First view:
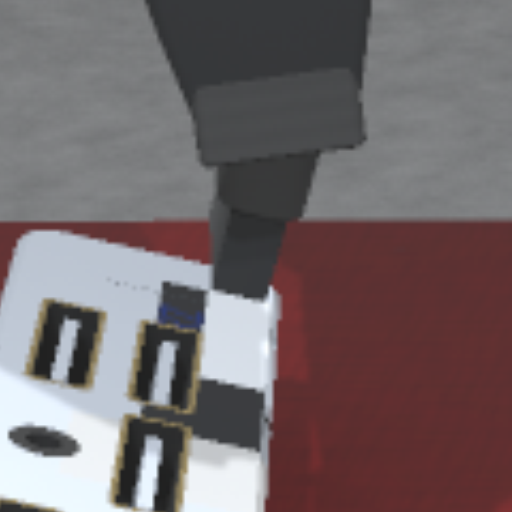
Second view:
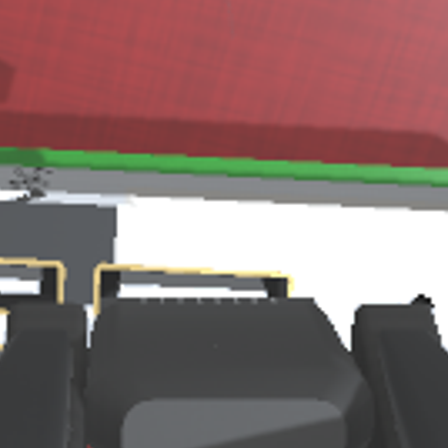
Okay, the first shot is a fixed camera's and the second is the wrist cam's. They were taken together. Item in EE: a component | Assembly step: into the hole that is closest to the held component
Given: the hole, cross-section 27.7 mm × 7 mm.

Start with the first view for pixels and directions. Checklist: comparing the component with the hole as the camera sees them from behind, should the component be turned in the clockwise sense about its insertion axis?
Yes

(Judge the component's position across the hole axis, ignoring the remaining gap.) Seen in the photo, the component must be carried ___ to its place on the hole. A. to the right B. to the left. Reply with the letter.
B

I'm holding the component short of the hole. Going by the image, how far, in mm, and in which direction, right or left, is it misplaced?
4.1 mm, right

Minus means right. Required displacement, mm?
4.1 mm
